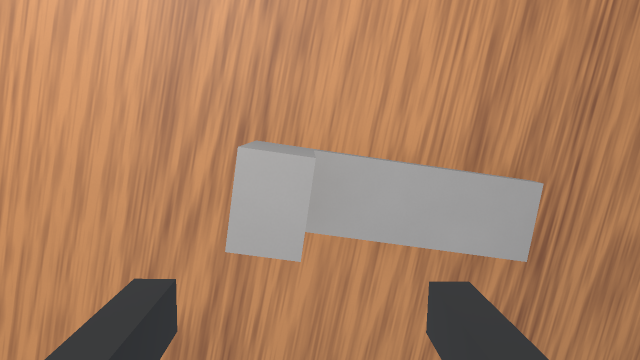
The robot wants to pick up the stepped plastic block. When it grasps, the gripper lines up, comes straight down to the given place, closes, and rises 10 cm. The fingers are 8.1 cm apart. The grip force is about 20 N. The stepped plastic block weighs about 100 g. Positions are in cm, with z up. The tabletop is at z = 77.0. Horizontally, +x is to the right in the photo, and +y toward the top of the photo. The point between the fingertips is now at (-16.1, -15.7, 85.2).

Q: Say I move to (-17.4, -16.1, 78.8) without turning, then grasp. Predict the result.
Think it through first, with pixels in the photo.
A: Open fingertips: (189, 256) and (360, 258)
Their height above the table: 1.8 cm
Way in: clear.
Between the pads: nothing. They close 0.2 cm to the side of it.
Answer: The fingers miss it, and close on air.

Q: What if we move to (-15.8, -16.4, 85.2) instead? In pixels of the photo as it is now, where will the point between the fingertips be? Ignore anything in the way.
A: (311, 327)

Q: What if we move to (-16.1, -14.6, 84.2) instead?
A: (303, 263)

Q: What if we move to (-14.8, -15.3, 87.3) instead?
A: (347, 321)

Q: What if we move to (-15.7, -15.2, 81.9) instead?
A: (312, 260)

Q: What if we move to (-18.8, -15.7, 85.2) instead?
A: (220, 306)

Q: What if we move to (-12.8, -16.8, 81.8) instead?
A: (384, 294)
